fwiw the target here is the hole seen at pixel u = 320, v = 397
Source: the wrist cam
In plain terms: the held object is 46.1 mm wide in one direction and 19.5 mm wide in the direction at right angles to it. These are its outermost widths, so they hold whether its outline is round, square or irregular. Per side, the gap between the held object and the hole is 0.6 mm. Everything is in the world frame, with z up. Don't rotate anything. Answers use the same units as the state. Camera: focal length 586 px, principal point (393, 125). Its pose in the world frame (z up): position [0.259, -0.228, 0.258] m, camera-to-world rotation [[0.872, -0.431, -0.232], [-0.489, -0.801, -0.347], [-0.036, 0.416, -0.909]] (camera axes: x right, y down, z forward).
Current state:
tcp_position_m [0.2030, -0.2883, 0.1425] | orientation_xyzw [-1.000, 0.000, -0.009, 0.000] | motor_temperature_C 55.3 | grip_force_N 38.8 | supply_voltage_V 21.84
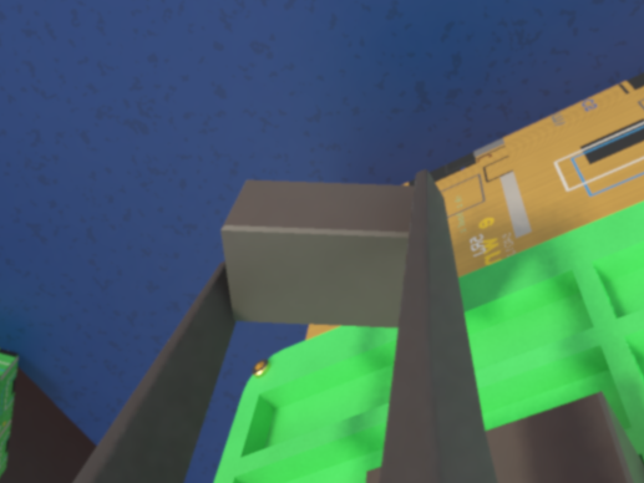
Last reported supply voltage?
21.84 V
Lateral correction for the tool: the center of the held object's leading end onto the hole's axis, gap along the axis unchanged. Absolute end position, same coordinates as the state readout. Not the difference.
[0.1786, -0.2883, 0.1398]
